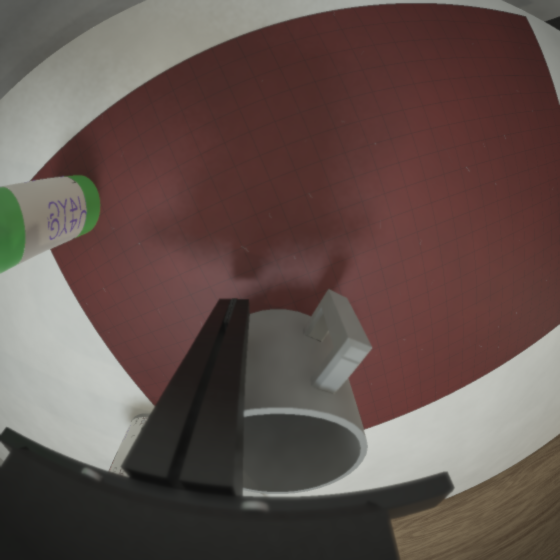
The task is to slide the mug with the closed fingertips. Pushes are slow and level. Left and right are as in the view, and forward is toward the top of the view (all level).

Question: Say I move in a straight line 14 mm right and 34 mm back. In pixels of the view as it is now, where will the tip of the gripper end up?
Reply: (263, 358)

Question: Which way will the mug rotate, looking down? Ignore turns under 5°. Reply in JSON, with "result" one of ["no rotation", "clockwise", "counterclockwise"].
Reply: {"result": "no rotation"}

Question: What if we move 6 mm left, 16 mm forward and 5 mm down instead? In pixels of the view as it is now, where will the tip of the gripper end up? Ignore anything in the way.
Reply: (222, 272)

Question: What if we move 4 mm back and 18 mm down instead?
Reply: (240, 296)

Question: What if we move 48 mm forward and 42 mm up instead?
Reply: (205, 226)

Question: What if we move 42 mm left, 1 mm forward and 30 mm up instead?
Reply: (133, 332)
